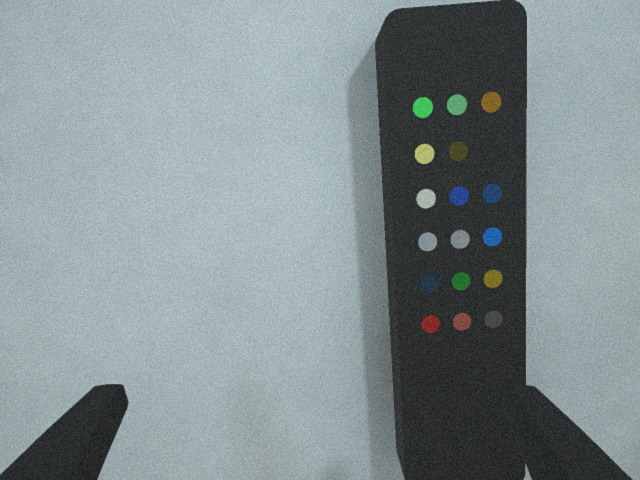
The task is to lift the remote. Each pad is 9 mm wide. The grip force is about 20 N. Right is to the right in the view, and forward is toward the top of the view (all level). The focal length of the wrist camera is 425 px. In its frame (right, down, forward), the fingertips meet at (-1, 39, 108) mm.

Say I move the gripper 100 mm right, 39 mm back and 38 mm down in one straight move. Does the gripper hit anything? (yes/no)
no

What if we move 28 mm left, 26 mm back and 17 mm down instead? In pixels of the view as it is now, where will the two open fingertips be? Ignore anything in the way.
(65, 445) and (382, 445)
